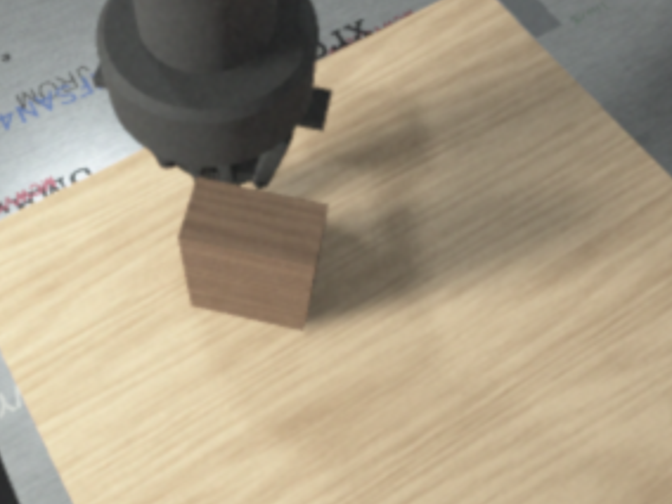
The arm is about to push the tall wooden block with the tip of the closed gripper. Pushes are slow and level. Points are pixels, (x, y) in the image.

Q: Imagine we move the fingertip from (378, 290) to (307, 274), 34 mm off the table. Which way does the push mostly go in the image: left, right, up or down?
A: left

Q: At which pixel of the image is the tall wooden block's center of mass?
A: (253, 259)

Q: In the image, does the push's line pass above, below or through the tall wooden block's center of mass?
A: Through it

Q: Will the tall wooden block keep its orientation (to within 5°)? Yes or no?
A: Yes
